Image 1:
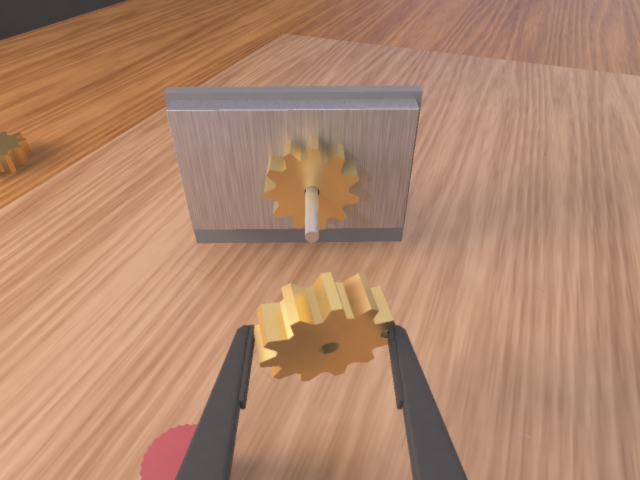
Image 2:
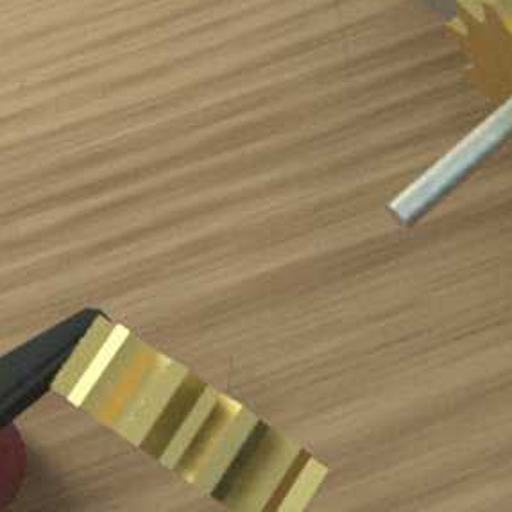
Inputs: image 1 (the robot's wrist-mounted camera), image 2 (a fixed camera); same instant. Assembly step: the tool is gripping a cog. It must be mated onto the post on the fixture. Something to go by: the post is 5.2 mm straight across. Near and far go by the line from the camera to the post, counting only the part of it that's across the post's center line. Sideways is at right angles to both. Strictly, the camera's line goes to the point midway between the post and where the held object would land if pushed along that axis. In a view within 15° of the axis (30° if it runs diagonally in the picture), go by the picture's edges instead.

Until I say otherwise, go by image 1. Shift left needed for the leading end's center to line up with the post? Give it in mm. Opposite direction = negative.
2.3

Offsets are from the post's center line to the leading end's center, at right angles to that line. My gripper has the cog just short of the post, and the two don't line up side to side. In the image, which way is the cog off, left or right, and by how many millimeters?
Right, 2.3 mm

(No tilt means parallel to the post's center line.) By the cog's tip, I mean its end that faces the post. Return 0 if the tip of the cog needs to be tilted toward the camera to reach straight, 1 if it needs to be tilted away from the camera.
1

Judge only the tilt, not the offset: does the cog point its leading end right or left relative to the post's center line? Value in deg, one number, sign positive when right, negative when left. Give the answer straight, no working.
-13.1

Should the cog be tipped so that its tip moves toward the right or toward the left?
Its tip should move toward the right.

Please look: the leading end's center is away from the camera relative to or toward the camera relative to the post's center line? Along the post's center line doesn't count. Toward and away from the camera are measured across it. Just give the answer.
Toward

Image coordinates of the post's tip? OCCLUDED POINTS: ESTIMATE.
(311, 236)

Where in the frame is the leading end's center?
(319, 313)

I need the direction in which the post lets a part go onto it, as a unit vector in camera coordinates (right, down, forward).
[-0.01, -0.63, 0.77]

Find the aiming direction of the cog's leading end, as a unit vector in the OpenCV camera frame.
[-0.24, -0.74, 0.63]

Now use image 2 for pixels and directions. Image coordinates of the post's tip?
(396, 218)

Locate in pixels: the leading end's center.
(213, 393)

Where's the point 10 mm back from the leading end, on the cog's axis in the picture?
(174, 453)

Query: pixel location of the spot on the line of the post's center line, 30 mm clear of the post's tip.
(248, 347)

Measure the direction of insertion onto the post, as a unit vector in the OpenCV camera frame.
[0.73, -0.59, 0.34]

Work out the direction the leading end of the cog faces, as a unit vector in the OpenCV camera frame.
[0.54, -0.79, 0.29]

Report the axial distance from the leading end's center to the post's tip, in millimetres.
38.3 mm

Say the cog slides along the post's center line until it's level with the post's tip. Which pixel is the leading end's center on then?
(406, 224)

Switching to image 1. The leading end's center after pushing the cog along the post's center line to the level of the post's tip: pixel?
(318, 234)

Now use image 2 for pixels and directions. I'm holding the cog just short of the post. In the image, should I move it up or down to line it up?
up

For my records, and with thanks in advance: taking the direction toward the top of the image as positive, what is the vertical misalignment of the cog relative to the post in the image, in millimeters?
-1.7 mm
